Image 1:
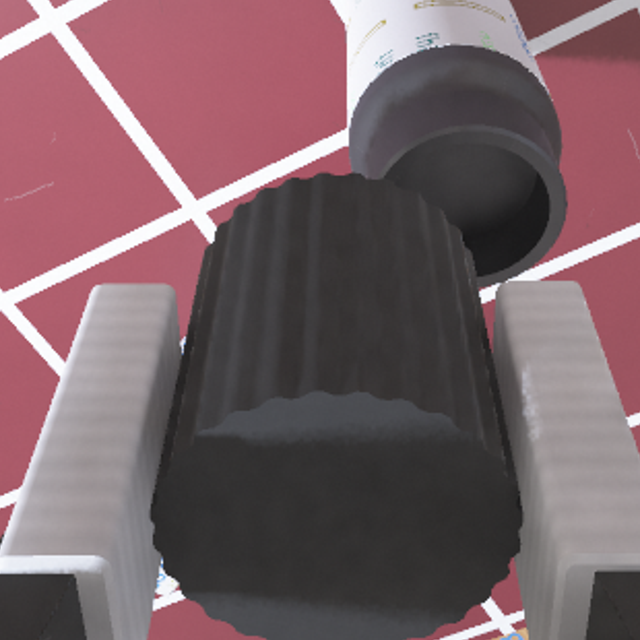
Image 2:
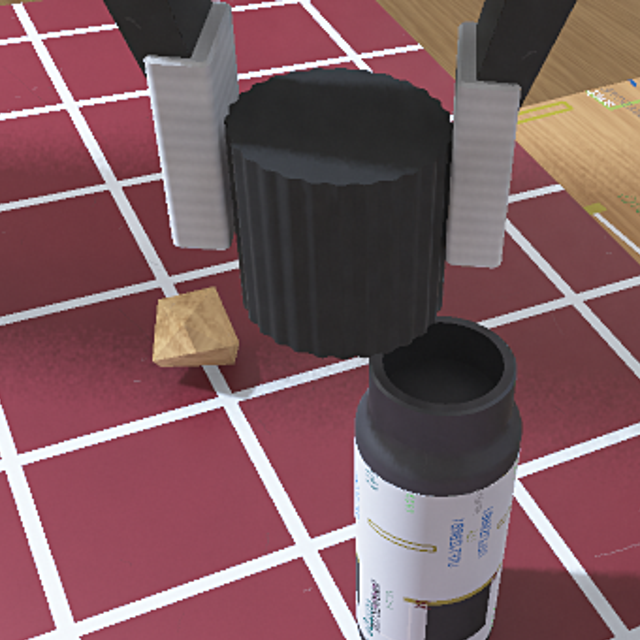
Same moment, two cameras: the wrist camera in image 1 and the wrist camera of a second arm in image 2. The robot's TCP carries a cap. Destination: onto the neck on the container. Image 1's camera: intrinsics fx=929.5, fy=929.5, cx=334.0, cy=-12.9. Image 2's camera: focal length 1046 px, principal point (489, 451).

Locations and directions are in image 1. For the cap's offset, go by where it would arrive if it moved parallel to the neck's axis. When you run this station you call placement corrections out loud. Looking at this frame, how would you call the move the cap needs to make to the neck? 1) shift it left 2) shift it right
2

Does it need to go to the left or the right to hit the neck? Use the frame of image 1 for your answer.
right
